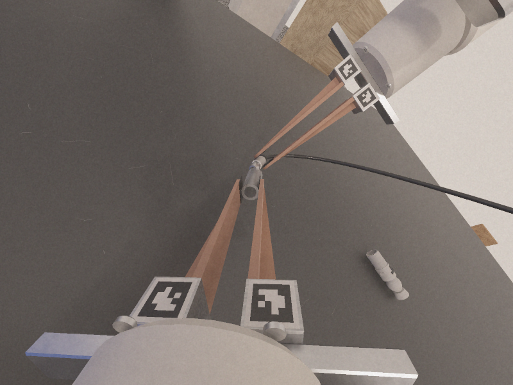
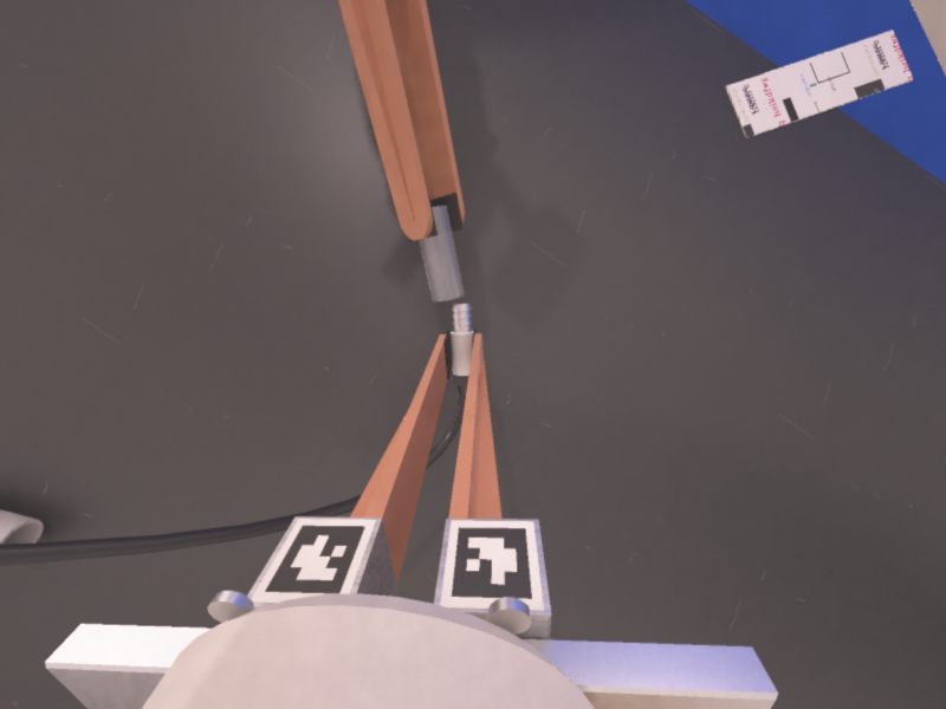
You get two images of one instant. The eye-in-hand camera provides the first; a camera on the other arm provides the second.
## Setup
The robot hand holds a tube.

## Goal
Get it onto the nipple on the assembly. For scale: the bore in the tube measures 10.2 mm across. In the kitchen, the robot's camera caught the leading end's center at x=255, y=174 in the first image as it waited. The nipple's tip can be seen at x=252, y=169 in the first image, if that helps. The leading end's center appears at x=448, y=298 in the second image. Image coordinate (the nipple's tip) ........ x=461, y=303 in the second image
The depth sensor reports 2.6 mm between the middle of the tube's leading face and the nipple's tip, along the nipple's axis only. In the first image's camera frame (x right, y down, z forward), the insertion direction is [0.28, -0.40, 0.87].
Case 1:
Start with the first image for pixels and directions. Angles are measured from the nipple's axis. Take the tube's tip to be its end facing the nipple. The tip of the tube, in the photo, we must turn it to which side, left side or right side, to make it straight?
right
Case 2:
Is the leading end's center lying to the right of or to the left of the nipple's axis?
Right
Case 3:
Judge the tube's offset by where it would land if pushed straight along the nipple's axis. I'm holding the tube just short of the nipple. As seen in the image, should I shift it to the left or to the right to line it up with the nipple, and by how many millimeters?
To the left, 3 mm
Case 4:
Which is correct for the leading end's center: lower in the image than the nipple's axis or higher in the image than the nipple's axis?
Lower
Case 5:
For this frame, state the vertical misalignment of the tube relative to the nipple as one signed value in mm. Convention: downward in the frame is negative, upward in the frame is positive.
-5 mm
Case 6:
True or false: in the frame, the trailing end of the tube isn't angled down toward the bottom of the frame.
False
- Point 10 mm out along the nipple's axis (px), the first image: x=249, y=172
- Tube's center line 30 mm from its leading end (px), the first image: x=251, y=187
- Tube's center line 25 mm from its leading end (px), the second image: x=436, y=242
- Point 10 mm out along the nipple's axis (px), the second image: x=460, y=281
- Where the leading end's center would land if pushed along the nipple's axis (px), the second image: x=448, y=303
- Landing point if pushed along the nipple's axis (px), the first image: x=255, y=174
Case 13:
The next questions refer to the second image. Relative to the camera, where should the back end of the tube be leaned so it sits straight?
Away from the camera
